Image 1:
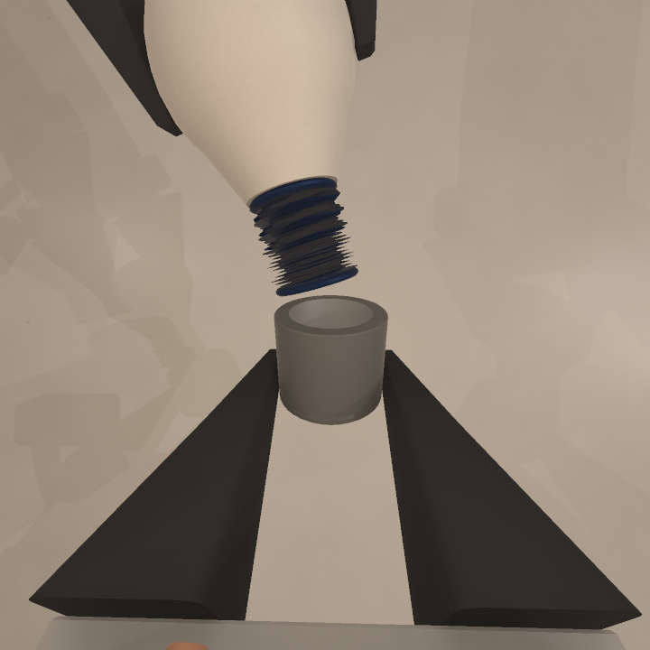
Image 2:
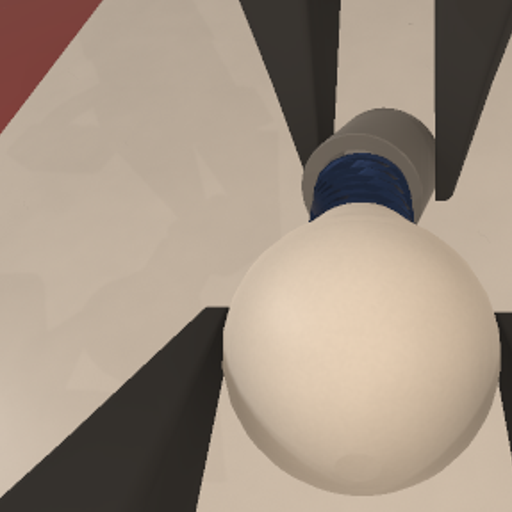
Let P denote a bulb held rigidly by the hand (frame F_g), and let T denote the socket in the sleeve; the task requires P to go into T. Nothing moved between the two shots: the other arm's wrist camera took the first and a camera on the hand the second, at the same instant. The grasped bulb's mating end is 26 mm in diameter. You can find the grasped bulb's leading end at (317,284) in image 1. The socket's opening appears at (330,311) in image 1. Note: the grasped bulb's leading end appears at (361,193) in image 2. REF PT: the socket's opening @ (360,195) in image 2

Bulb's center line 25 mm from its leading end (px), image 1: (293,197)
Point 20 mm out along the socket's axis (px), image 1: (331,248)
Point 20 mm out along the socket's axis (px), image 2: (337,223)
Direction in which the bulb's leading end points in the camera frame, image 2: [0.05, -0.57, 0.82]
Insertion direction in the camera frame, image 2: [0.33, -0.43, 0.84]
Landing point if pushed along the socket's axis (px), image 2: (372,180)
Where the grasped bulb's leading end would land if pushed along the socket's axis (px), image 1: (318,316)
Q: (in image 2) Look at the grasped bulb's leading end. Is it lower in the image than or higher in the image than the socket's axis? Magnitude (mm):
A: Higher, 4.9 mm
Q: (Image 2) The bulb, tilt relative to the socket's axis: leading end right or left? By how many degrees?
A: Left, 16°
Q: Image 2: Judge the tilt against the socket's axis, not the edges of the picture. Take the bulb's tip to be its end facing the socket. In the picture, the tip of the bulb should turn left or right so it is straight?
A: right
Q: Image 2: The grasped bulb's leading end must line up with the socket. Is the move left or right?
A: Left
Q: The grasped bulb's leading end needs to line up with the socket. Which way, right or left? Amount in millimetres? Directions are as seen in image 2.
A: Left, 3.4 mm
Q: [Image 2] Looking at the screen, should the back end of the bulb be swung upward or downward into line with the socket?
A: upward
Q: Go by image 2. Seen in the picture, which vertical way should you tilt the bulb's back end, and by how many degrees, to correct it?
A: Up, 8°
